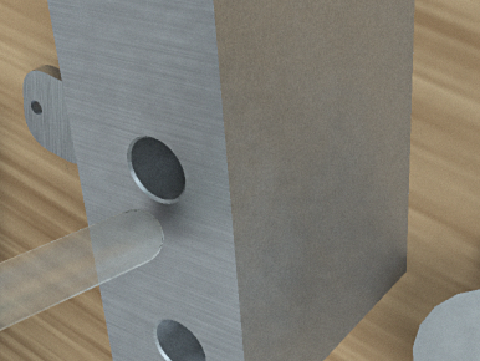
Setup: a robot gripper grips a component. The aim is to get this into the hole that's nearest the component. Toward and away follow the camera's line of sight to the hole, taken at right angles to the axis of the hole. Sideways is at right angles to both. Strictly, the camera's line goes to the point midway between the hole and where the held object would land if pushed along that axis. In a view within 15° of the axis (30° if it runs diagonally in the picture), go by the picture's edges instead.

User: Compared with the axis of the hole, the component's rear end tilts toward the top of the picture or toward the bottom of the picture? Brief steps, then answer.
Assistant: Tip at (155, 228)
20 mm back along its center line: (54, 272)
If it were straight, that would be at (66, 296)
The difference has a component of 26.5 px toward the top of the picture
At about 7.04 px/mm, that's 26.5 / 7.04 = 3.8 mm
Its rear end leans asin(3.8 / 20) = 11° that way, so its tip points toward the bottom of the picture
Final answer: up

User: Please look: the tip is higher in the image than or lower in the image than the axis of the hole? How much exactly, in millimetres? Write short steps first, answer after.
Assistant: Tip at (155, 228), hole at (155, 170)
Gap along the axis ≈ 1.2 mm
Pushed straight in, it lands at (160, 224)
Its miss has a component of 46.3 px toward the bottom of the picture
Scale that way ≈ 6.57 px/mm
Offset = 46.3 / 6.57 = 7.0 mm
Final answer: 7.0 mm lower

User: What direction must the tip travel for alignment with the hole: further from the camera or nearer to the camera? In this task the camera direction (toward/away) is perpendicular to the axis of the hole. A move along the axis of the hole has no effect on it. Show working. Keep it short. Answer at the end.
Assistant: Tip at (155, 228), hole at (155, 170)
Gap along the axis ≈ 1.2 mm
Pushed straight in, it lands at (160, 224)
Its miss has a component of 28.7 px further from the camera
Scale that way ≈ 4.11 px/mm
Offset = 28.7 / 4.11 = 7.0 mm
Final answer: nearer
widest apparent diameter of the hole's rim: 70 px
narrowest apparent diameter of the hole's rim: 44 px
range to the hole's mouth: 14.5 cm
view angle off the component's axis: 51°
